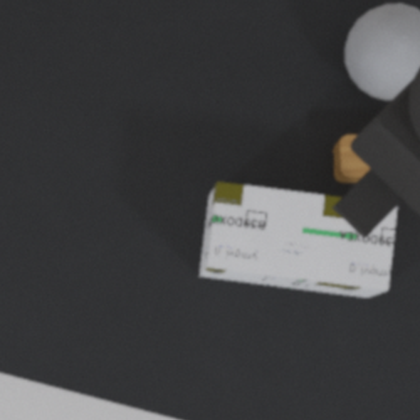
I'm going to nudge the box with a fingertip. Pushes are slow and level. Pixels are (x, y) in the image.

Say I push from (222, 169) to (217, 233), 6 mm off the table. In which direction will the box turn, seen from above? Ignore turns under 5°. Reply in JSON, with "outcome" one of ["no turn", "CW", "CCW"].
{"outcome": "CCW"}

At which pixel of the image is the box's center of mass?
(295, 241)
